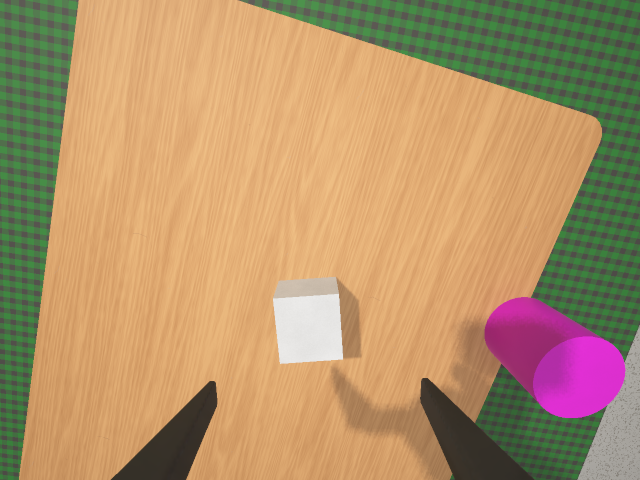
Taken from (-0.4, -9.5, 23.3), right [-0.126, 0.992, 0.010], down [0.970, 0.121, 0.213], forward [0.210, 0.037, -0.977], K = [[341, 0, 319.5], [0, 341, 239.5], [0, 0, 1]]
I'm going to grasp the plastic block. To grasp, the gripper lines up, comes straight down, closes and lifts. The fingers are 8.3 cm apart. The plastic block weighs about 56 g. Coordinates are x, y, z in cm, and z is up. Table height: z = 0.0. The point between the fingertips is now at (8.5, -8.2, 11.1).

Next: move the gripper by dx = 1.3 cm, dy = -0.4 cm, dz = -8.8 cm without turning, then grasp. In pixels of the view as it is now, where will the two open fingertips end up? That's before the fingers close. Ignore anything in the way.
(248, 323) and (372, 321)

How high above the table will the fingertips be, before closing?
2.3 cm

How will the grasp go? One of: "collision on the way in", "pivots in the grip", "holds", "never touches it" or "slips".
holds

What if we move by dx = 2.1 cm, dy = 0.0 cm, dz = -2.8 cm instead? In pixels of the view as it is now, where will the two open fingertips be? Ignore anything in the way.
(230, 391) and (395, 389)
